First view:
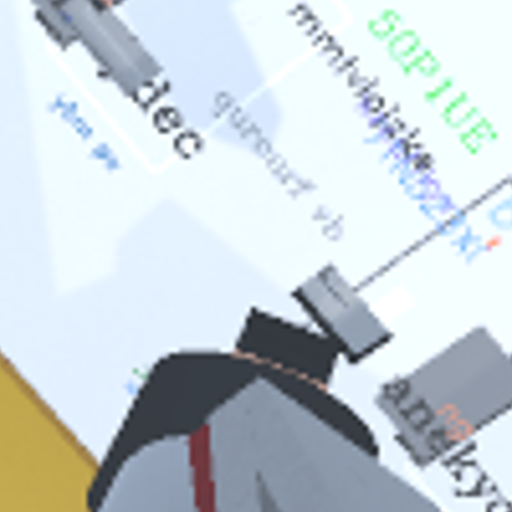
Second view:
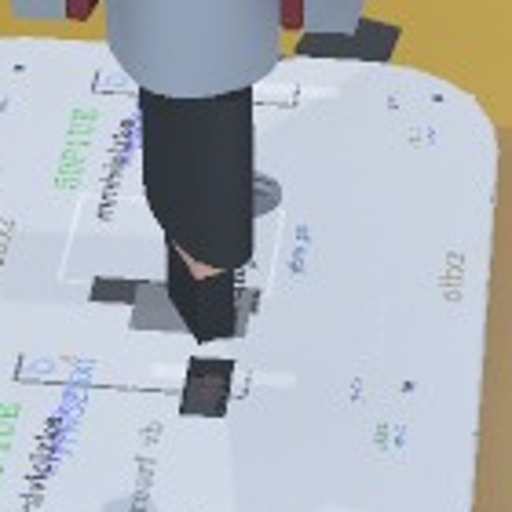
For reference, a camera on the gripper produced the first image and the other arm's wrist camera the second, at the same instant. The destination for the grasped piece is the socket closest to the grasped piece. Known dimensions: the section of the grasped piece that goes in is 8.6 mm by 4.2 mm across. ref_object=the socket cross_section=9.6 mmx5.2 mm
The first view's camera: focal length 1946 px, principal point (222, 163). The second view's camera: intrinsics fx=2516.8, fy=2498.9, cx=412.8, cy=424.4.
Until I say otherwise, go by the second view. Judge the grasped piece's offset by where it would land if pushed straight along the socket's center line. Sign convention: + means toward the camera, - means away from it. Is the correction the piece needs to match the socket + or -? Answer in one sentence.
The correction is -.

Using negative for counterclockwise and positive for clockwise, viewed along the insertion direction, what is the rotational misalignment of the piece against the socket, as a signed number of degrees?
-30°
